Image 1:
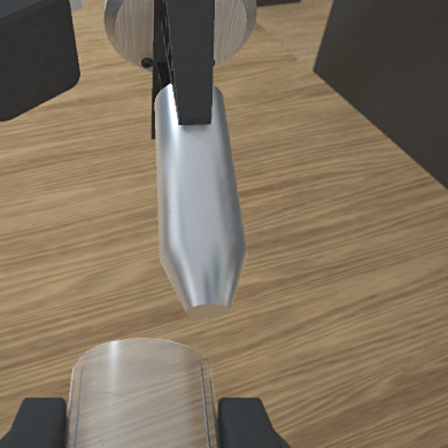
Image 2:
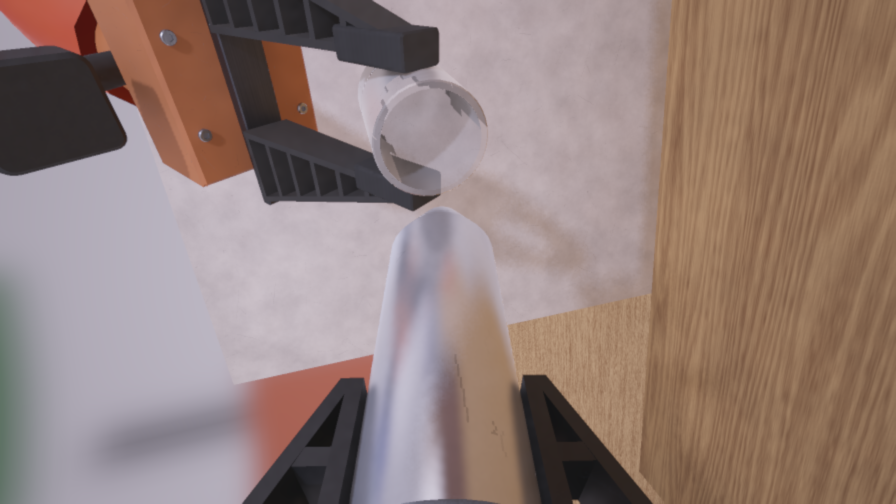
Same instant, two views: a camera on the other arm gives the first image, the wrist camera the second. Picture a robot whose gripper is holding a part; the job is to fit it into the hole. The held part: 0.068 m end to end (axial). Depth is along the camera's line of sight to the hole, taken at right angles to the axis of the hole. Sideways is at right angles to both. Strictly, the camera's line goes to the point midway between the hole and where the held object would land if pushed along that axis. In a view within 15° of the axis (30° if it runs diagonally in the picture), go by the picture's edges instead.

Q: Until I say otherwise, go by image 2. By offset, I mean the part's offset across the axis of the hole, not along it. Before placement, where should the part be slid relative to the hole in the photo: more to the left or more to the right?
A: It should be slid more to the right.
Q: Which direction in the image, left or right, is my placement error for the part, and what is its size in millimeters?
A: Left, 7.7 mm
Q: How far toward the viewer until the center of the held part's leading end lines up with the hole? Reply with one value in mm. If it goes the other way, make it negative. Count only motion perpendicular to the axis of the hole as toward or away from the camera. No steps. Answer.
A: 14.3
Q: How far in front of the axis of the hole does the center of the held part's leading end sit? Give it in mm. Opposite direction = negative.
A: -14.3
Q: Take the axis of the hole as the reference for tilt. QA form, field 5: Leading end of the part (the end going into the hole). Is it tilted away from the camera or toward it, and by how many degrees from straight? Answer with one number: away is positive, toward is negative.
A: 6°
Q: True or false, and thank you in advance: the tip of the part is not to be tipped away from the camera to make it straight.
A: True
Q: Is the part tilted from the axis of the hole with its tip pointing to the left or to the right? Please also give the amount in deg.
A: 12° right
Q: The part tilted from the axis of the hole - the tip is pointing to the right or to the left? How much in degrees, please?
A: 12° right
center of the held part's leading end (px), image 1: (208, 311)
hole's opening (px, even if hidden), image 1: (142, 373)
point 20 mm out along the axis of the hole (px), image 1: (142, 293)
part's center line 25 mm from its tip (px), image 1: (199, 219)
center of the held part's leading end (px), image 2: (441, 225)
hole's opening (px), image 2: (432, 143)
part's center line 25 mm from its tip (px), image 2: (442, 291)
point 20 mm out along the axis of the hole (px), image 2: (452, 175)
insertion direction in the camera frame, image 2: [-0.26, -0.58, 0.78]
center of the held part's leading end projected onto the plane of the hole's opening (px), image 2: (429, 199)
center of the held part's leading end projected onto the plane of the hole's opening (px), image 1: (215, 370)
